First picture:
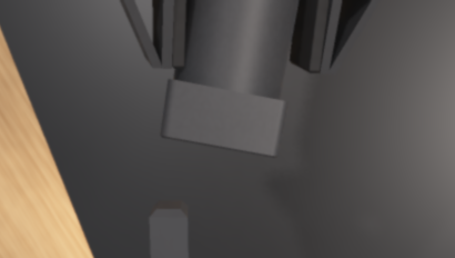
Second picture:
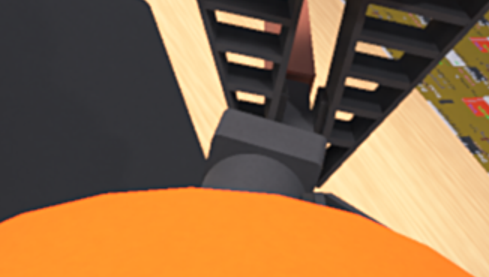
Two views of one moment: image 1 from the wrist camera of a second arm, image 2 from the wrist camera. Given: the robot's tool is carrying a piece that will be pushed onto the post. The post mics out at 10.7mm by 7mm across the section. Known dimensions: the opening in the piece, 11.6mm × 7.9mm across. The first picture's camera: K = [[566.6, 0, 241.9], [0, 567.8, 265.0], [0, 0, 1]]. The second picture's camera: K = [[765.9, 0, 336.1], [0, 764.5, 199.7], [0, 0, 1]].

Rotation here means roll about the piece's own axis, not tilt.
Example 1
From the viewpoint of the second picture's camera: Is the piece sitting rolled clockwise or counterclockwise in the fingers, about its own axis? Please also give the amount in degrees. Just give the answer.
Clockwise, 13°
